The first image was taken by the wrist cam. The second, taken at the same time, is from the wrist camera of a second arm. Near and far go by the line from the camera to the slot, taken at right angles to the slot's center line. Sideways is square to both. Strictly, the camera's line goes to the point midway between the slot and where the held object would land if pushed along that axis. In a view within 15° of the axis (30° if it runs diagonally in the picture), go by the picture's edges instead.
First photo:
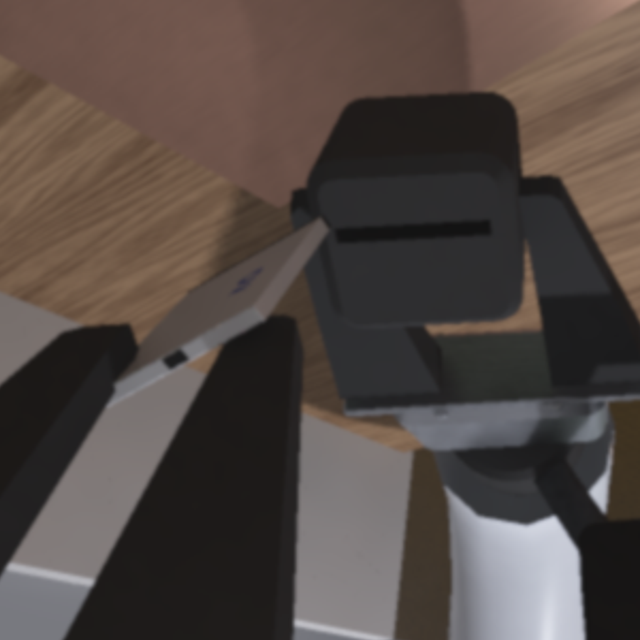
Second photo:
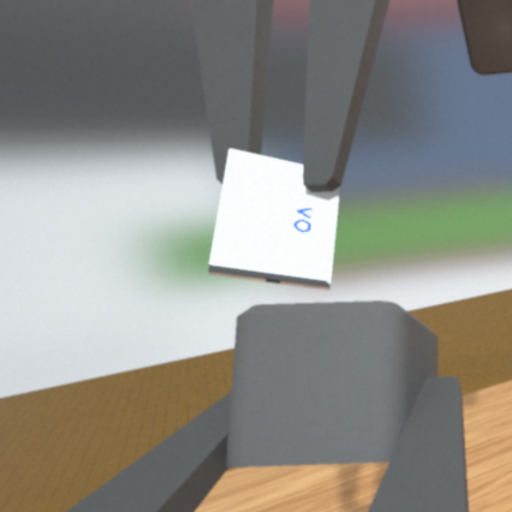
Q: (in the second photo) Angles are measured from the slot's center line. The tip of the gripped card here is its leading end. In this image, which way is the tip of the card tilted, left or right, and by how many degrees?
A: Left, 2.8 degrees
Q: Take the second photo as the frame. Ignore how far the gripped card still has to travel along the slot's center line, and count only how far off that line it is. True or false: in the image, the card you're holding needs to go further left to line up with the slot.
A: False
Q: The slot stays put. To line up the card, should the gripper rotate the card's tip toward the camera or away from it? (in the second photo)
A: Rotate the tip 7.6° away from the camera.
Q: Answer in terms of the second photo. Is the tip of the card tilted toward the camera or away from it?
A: toward
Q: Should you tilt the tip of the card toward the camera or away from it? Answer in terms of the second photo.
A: away
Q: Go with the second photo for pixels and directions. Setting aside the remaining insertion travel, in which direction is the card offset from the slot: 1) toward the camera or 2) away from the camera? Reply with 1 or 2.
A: 2
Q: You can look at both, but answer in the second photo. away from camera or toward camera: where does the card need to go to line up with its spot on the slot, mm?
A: toward camera, 12 mm
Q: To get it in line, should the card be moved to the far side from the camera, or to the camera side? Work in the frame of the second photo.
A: To the camera side, 12 mm.
